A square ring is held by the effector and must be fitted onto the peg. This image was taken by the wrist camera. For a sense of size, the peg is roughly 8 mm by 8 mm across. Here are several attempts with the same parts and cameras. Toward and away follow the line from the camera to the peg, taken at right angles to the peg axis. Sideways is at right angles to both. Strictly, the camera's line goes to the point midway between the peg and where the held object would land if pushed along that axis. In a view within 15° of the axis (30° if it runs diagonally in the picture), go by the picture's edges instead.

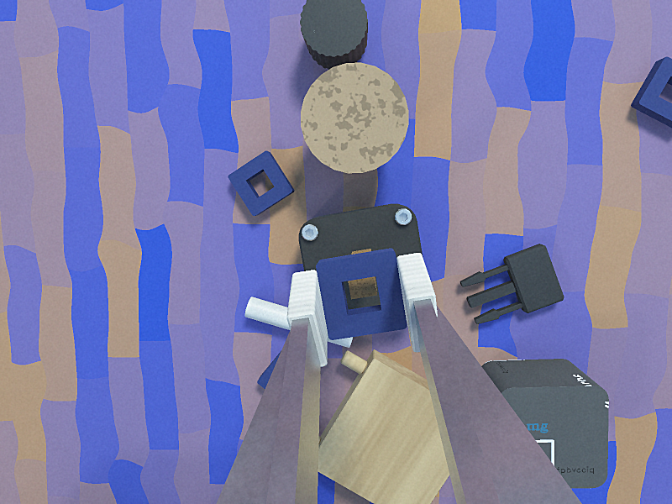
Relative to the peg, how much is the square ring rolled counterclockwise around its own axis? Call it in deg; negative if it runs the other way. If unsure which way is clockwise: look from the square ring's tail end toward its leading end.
0
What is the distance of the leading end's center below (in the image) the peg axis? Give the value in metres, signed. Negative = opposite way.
0.0000
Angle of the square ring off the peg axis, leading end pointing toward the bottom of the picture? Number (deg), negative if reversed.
0
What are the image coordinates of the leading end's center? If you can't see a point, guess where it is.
(361, 291)
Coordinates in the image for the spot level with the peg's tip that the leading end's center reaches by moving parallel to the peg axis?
(362, 284)

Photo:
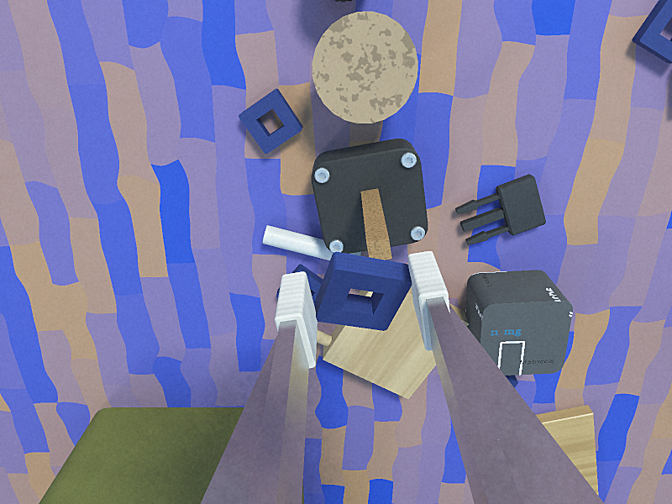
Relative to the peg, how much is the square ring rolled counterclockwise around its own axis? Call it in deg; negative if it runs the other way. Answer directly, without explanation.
-26
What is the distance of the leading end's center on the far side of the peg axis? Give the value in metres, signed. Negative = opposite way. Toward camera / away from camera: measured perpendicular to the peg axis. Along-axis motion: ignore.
-0.0075
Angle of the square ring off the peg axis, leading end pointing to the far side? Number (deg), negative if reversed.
-19
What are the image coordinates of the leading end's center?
(360, 283)
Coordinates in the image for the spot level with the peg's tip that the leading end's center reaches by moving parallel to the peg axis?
(356, 233)

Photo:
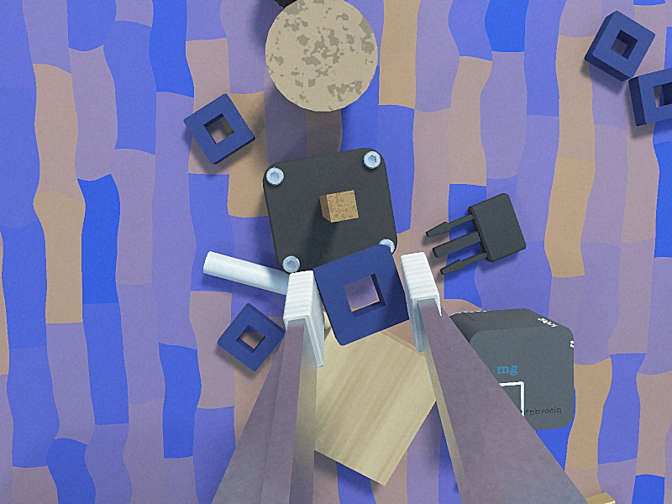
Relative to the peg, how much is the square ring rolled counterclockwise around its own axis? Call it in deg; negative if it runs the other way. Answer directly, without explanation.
+10
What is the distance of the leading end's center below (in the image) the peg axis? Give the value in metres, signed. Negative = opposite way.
+0.0237
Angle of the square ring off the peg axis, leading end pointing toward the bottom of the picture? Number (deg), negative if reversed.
+1
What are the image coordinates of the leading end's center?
(359, 291)
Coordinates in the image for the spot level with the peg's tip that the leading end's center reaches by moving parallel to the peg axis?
(356, 288)

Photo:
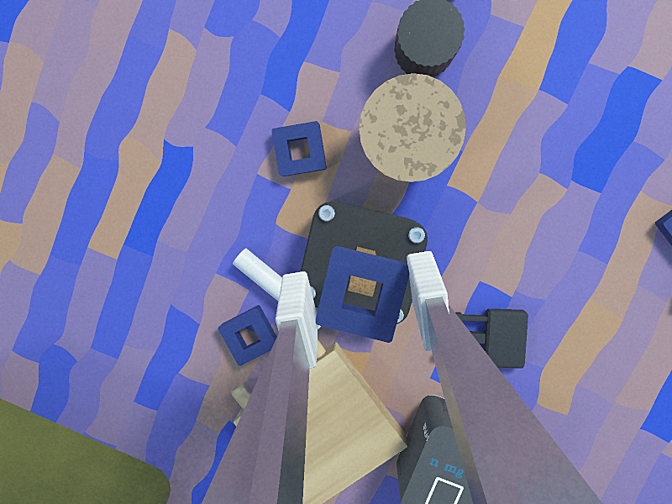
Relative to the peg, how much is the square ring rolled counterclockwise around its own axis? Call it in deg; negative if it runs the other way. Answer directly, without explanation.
0
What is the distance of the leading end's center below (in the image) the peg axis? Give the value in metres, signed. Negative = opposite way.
-0.0001
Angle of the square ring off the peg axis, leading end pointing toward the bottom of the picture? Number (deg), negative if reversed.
0
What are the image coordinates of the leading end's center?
(362, 291)
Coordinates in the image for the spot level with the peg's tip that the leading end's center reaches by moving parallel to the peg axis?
(362, 281)

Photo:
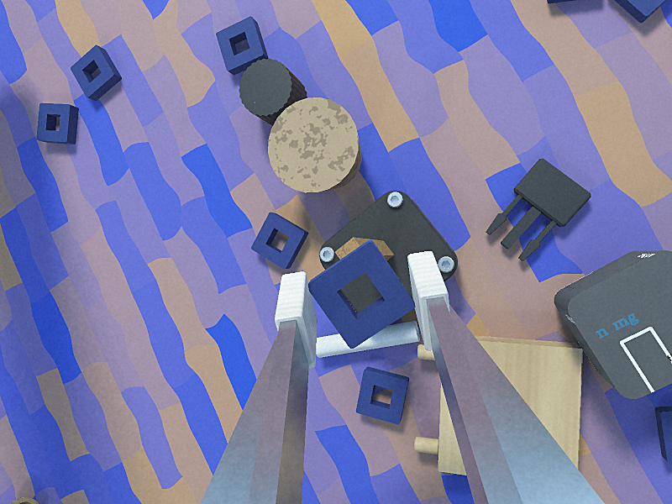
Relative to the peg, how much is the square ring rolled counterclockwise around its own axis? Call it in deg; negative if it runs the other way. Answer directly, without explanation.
-4
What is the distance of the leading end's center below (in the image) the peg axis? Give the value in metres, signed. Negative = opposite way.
+0.0102
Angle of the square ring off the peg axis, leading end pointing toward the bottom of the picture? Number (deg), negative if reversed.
-7
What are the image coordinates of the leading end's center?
(361, 291)
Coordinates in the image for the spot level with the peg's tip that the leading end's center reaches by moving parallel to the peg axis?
(376, 285)

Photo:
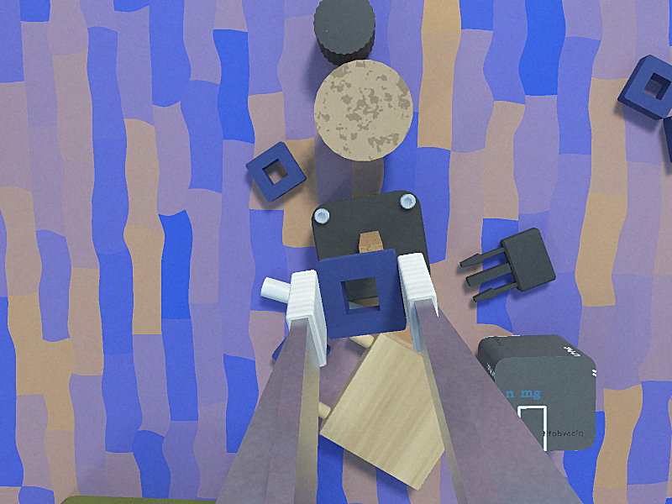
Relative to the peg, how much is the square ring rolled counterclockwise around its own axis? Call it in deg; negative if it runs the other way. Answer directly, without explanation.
0
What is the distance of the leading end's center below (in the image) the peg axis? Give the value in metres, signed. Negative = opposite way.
+0.0059
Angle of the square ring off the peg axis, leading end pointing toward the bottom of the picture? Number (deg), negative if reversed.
0
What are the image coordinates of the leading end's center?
(363, 291)
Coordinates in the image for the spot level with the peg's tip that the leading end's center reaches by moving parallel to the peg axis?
(363, 274)

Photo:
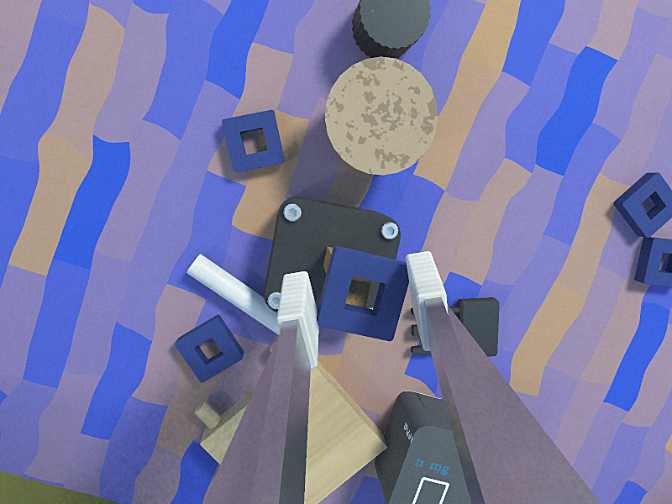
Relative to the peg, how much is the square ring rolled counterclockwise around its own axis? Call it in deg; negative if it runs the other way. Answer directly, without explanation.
-3
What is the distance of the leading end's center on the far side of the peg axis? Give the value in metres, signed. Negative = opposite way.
-0.0003
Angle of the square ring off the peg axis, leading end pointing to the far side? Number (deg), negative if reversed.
0
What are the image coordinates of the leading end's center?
(361, 290)
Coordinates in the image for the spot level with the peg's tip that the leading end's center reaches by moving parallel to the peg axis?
(360, 289)

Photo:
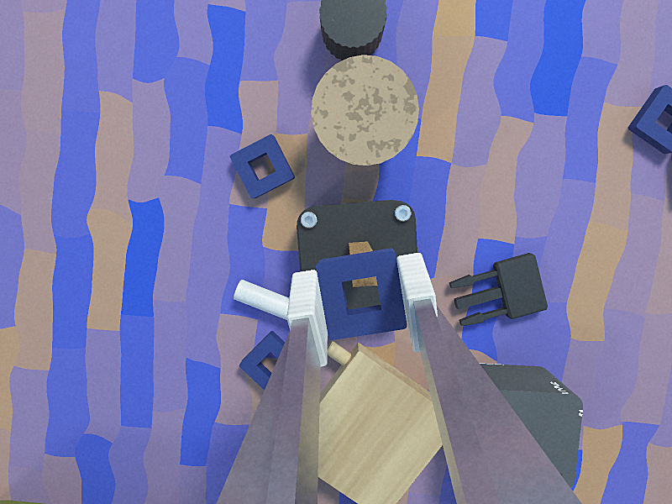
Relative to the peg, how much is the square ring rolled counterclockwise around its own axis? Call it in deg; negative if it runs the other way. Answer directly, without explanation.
+6
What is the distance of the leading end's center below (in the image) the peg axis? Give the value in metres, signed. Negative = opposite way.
+0.0032
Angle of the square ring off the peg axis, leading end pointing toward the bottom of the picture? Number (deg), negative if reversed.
0
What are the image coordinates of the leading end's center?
(361, 291)
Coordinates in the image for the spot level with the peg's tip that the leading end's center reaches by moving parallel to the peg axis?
(360, 283)
